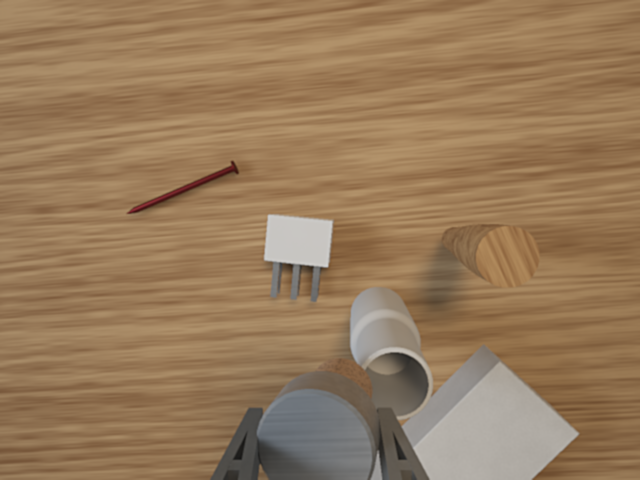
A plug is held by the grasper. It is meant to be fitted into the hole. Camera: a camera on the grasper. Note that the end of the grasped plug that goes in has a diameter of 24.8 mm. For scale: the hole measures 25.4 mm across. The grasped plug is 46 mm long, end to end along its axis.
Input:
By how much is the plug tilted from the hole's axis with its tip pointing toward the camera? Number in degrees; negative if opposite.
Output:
-1
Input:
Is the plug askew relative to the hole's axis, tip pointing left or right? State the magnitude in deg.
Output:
8 deg right
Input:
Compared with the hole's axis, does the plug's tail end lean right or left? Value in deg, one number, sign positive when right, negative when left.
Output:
-8
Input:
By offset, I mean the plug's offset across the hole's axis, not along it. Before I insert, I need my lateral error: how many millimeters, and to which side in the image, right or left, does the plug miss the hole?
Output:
20.4 mm, left
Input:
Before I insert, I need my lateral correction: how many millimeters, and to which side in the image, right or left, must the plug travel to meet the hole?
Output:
20.4 mm, right
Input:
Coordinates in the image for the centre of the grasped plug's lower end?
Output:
(341,388)
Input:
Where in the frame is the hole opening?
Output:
(395,384)
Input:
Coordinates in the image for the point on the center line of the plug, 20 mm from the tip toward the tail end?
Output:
(331,411)
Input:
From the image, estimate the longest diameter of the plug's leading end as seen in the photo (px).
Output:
64
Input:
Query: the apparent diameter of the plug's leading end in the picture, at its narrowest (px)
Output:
58
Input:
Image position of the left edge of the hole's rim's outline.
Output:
(362,386)
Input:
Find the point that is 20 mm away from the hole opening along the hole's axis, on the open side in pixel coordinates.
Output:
(400,406)
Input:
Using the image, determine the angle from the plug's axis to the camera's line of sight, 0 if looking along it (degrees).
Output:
23
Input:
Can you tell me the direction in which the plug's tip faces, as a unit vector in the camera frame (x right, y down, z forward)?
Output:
[0.21, -0.07, 0.98]
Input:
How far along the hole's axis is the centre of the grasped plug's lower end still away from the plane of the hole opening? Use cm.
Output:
0.45 cm
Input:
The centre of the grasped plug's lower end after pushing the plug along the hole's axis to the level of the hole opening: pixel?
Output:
(341,384)
